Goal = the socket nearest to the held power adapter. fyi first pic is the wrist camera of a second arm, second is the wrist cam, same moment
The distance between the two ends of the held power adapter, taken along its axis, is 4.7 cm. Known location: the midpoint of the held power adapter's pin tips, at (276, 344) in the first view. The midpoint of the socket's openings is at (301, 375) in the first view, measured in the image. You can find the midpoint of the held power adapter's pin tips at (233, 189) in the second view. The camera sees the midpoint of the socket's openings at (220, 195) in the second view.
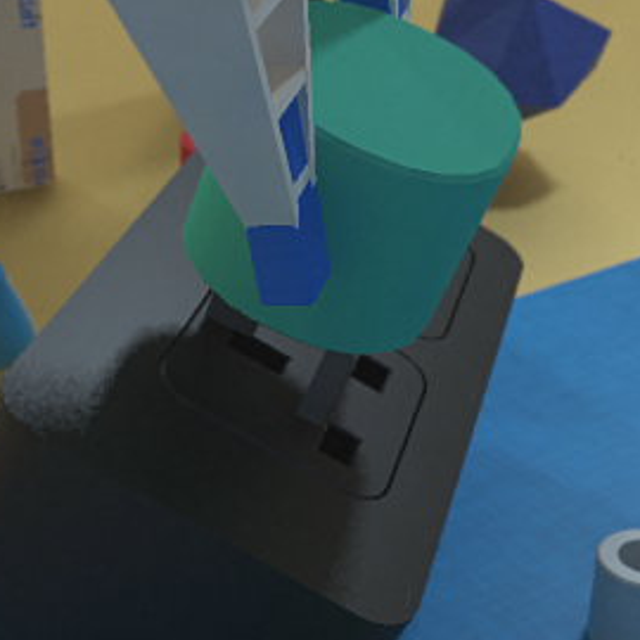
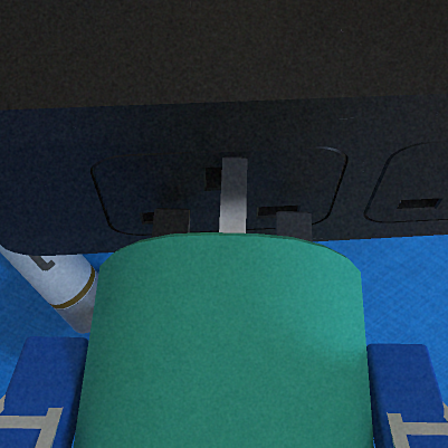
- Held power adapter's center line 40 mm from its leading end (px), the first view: (372, 125)
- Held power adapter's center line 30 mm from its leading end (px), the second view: (227, 371)
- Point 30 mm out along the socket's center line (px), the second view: (228, 374)
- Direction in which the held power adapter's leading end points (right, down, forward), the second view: [0.00, -0.78, 0.63]
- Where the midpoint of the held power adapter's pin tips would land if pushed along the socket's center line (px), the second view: (233, 182)
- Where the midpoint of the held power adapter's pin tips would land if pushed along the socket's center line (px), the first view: (272, 349)

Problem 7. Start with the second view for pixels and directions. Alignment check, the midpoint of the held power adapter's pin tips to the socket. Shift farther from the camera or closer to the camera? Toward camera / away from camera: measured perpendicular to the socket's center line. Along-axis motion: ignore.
Farther

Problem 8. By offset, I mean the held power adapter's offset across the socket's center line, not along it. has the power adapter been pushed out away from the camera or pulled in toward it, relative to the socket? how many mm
pulled in toward the camera, 6 mm

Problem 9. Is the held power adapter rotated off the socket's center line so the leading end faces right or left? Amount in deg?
Right, 4°

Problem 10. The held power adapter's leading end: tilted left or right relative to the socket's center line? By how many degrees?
Right, 4°

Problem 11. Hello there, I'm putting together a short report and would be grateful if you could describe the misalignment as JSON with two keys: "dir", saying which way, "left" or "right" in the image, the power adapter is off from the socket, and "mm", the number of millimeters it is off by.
{"dir": "right", "mm": 2}

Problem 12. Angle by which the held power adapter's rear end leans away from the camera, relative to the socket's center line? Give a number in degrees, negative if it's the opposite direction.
-5

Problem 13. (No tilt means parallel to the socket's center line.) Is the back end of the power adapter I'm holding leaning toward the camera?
Yes.

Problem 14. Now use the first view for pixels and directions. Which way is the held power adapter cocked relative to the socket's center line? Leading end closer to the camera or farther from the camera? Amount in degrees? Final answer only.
Farther, 5°

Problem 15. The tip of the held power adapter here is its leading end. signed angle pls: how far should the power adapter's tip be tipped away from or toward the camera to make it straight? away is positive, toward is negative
-5°
